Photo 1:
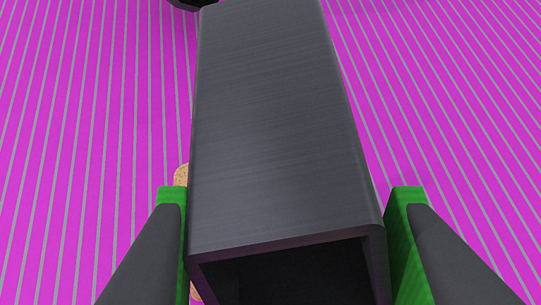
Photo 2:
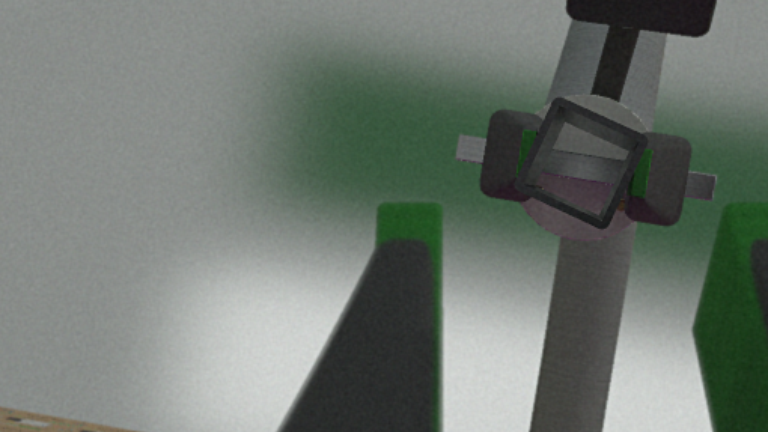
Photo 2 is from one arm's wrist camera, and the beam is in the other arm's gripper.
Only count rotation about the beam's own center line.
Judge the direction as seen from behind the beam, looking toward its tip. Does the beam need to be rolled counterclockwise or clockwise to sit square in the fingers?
clockwise
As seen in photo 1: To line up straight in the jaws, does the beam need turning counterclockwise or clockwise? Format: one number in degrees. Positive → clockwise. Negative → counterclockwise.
16
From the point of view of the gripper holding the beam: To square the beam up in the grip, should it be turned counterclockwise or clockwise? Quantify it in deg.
16 deg clockwise
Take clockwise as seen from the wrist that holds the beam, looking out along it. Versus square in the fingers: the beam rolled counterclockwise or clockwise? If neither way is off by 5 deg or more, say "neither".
counterclockwise
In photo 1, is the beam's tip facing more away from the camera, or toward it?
away
